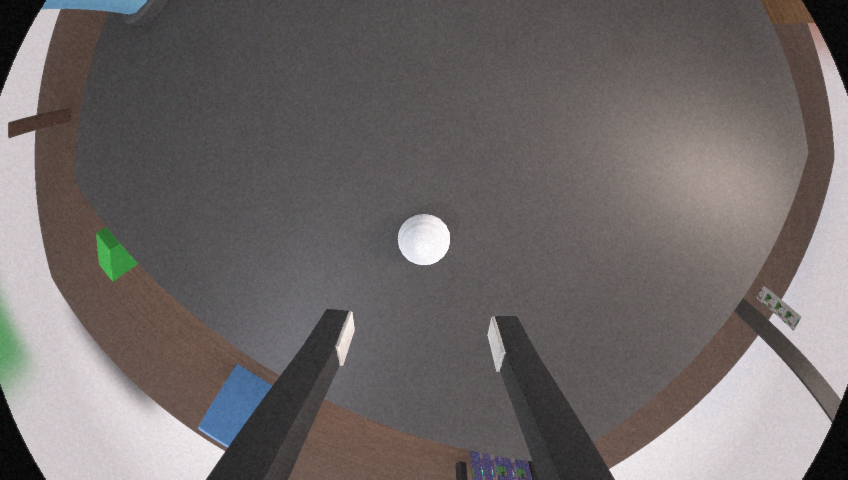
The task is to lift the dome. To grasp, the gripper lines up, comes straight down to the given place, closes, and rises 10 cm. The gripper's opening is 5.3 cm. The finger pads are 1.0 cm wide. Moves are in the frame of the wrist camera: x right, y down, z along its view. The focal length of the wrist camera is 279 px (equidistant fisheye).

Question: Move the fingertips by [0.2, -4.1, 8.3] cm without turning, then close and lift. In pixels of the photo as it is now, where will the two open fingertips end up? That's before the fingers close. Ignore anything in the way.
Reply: [386, 225] and [465, 228]

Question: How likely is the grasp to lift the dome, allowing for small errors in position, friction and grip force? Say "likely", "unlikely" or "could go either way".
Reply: unlikely

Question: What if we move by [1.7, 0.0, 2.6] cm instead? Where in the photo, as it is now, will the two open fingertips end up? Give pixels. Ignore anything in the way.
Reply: [400, 306] and [510, 308]

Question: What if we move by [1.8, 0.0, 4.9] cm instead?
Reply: [406, 296] and [499, 298]

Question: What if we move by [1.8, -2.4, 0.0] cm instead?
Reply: [399, 261] and [535, 265]

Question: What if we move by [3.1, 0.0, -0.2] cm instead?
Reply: [432, 323] and [560, 321]
